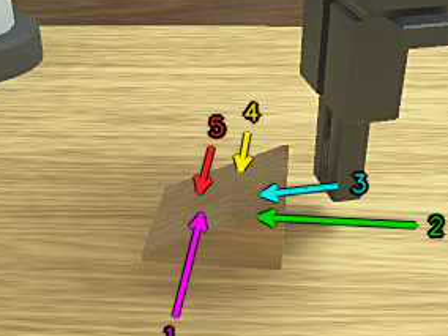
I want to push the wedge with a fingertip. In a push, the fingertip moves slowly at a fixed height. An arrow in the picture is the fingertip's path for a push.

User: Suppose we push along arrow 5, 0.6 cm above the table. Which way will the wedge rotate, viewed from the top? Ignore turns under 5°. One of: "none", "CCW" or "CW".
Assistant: CCW
